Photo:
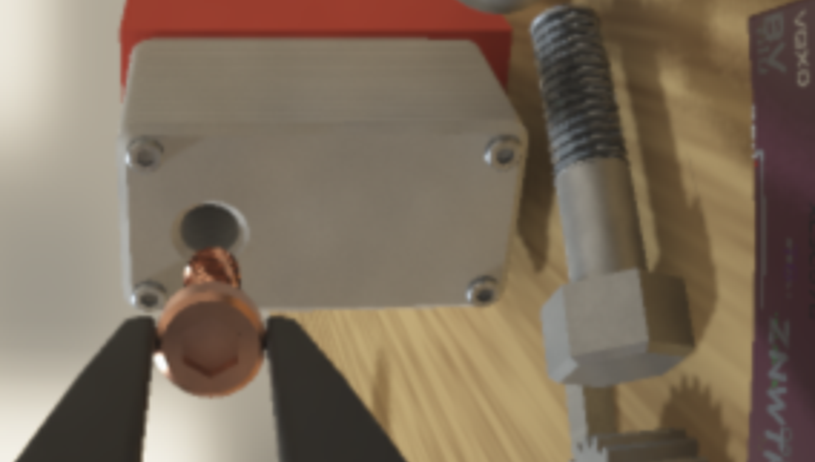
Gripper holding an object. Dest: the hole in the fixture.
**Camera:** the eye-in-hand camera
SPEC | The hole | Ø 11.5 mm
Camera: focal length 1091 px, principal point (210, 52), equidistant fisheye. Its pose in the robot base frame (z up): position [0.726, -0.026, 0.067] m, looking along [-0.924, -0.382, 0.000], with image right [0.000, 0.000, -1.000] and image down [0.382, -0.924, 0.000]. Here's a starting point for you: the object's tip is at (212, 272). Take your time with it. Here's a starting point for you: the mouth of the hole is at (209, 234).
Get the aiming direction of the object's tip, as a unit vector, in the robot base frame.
[-0.93, -0.37, -0.01]
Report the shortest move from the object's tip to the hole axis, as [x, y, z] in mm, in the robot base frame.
[0.0, 0.8, 0.6]
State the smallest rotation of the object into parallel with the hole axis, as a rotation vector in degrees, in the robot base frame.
[0, 1, -22]
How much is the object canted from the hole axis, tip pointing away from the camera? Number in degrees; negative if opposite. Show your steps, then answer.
If it were straight, the object would be seen about 34° from end-on
It's seen about 12° from end-on
Its back end leans 34 - 12 = 22° toward the camera, so its tip points away from the camera
=> 22
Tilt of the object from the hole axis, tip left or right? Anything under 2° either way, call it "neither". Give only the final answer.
neither
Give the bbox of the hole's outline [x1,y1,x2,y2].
[179, 208, 239, 259]
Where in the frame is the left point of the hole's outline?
(179, 234)
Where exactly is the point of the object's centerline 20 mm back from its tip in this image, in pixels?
(211, 299)
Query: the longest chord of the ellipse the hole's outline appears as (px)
60 px
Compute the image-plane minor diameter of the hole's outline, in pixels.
51 px
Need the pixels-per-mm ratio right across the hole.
5.3
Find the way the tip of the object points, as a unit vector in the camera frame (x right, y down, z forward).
[0.01, -0.02, 1.00]
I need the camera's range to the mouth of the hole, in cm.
20.8 cm
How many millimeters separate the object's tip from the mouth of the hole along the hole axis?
12.0 mm
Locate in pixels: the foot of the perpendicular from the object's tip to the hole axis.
(209, 269)
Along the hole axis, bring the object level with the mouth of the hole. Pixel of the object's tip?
(212, 237)
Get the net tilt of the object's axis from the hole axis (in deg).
22°
